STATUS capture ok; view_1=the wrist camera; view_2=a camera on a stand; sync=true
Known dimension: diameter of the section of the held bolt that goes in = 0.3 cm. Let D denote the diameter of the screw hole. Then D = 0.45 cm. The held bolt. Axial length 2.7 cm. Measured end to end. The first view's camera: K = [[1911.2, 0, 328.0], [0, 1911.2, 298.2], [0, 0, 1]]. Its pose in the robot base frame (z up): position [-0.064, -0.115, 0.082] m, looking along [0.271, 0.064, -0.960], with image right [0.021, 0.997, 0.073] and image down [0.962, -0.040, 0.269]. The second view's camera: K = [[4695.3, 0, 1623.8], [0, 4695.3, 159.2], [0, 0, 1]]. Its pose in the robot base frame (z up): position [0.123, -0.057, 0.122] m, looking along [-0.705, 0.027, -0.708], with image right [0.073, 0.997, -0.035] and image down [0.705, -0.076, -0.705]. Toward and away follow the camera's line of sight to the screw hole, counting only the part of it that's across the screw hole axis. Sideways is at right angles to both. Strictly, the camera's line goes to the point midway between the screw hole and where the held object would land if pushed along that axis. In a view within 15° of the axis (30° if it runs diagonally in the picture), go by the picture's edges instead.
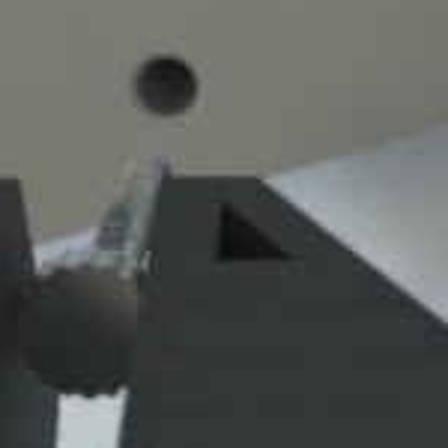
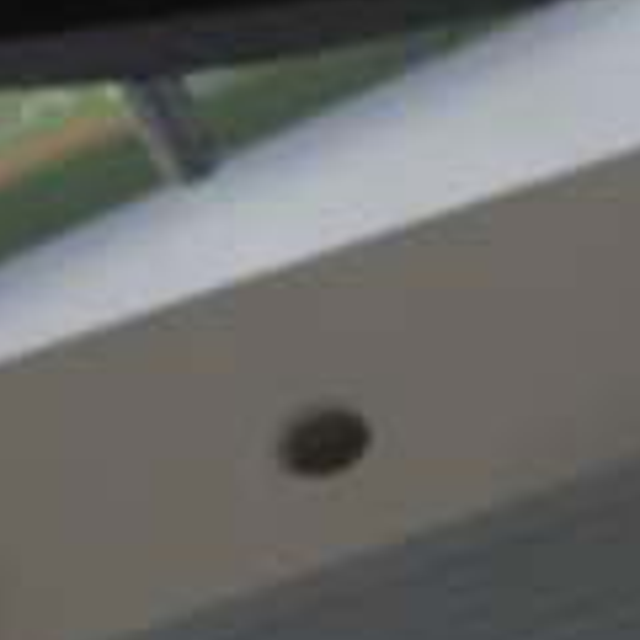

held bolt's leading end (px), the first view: x=149, y=173
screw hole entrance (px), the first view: x=166, y=88
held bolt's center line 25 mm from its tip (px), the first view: x=93, y=315
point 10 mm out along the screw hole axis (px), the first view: x=153, y=116
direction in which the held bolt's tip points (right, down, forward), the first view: [0.02, -0.34, 0.94]
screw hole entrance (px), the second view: x=324, y=437
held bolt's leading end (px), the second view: x=195, y=165
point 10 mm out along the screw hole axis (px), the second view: x=260, y=309
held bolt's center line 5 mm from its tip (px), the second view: x=157, y=97
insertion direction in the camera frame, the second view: [0.12, 0.68, 0.72]
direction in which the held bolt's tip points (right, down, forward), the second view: [0.13, 0.64, 0.76]
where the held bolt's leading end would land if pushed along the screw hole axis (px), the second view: x=338, y=453
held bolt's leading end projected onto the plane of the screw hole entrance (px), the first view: x=179, y=104

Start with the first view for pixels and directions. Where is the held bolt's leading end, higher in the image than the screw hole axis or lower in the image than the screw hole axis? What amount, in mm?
lower, 1.2 mm

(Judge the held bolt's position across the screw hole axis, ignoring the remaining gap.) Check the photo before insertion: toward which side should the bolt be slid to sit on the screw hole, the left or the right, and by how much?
The left, 0.9 mm

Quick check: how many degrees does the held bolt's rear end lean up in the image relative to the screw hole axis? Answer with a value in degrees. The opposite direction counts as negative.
-3

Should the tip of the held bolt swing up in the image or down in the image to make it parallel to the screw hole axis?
down

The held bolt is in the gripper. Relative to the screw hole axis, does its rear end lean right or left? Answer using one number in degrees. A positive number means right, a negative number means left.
-1

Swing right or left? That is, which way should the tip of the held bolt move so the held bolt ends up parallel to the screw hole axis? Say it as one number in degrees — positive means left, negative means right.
1
